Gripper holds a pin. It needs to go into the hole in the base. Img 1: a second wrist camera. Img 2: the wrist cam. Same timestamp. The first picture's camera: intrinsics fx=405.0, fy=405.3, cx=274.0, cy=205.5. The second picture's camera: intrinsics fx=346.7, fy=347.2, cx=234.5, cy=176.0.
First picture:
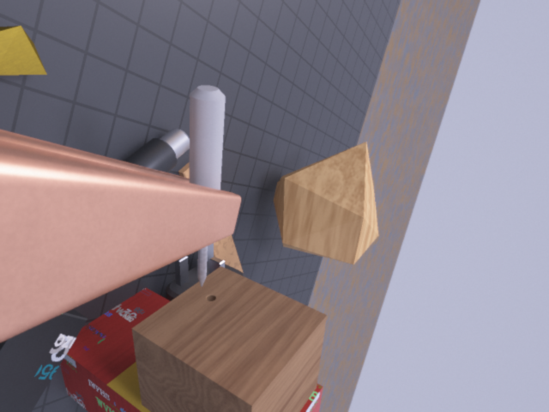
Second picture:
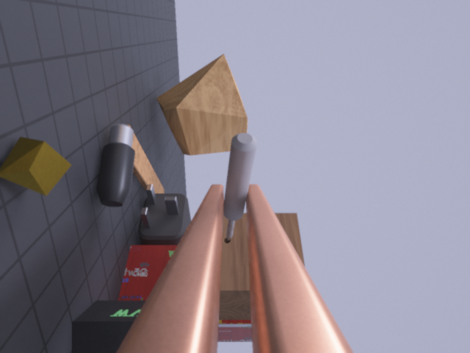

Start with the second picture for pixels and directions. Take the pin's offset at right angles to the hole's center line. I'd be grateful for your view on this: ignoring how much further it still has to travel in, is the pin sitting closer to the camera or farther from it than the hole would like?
closer
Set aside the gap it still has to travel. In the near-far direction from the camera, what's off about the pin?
It's too near the camera.
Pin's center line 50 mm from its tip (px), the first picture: [205, 162]
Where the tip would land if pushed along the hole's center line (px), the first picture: [202, 307]
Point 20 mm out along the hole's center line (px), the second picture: [226, 219]
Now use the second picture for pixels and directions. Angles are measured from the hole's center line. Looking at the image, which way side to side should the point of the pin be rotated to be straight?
Right
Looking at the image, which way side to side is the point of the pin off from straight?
Left
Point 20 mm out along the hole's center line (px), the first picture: [210, 254]
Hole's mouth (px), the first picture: [211, 297]
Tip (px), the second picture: [228, 240]
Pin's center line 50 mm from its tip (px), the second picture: [238, 178]
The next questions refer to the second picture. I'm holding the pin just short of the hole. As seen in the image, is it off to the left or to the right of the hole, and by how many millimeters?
To the right, 0.9 mm
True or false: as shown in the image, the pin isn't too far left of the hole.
True
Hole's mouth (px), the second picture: [226, 240]
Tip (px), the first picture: [201, 286]
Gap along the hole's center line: 9.9 mm
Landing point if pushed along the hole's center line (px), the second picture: [228, 250]
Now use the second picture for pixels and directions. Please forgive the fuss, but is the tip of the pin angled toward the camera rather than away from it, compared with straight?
No
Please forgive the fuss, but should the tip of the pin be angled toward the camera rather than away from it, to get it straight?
Yes
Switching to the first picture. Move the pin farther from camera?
Yes
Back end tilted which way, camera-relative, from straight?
Toward the camera.
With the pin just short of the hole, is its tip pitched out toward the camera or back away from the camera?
Back away from the camera
